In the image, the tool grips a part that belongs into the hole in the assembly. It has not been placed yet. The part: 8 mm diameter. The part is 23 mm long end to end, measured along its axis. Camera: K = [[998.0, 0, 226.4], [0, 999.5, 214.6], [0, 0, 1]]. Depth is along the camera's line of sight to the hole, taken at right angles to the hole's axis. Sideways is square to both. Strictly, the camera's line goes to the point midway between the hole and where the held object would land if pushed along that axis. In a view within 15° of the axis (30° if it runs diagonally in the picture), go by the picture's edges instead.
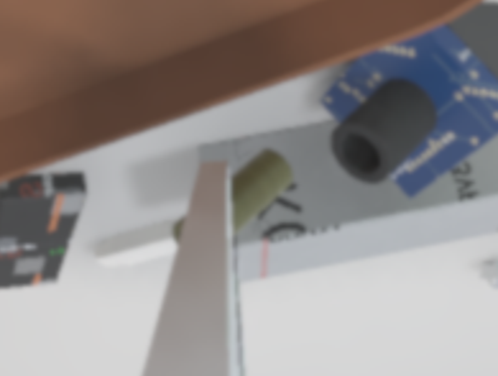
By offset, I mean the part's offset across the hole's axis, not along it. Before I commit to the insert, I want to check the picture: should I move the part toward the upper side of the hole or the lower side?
Move it toward the lower side in the picture.
